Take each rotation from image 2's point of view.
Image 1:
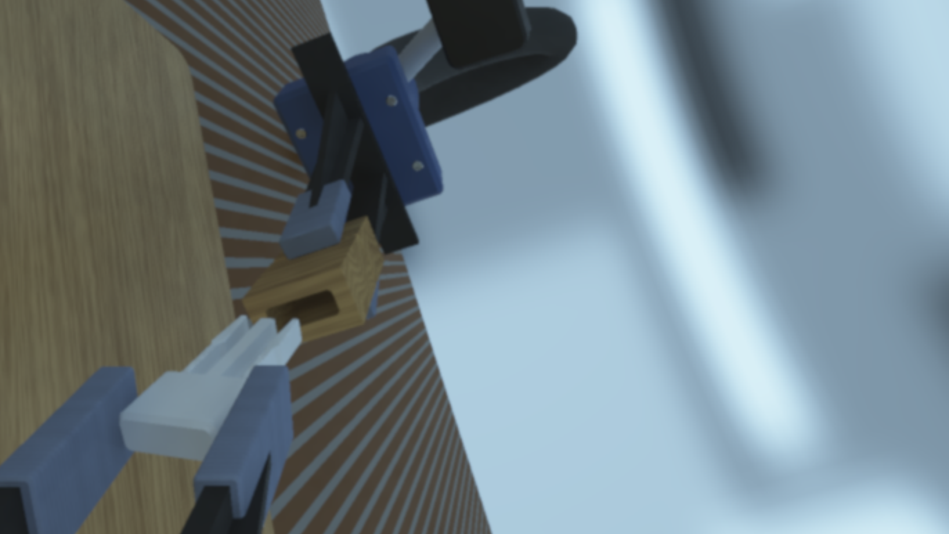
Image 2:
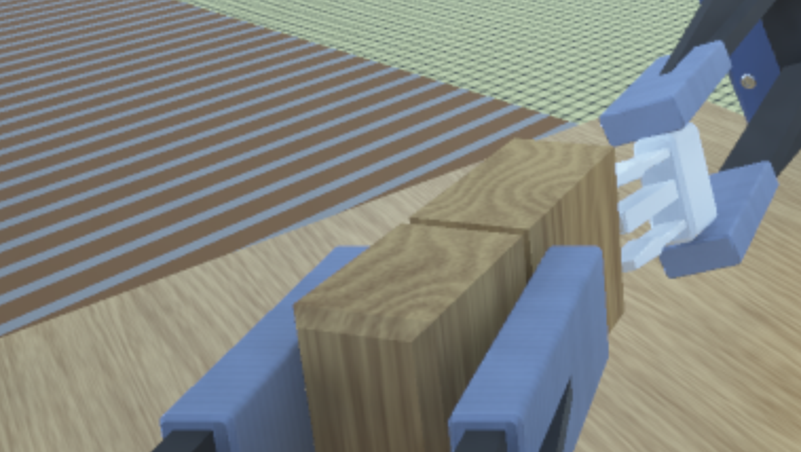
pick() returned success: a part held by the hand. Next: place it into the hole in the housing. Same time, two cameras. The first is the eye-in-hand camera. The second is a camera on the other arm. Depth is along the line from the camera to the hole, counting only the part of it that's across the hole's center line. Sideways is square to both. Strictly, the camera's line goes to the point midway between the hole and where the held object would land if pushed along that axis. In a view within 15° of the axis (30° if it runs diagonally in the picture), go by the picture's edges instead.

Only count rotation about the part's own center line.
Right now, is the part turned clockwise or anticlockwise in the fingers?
clockwise
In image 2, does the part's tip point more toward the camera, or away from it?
toward
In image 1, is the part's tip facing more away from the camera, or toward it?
away
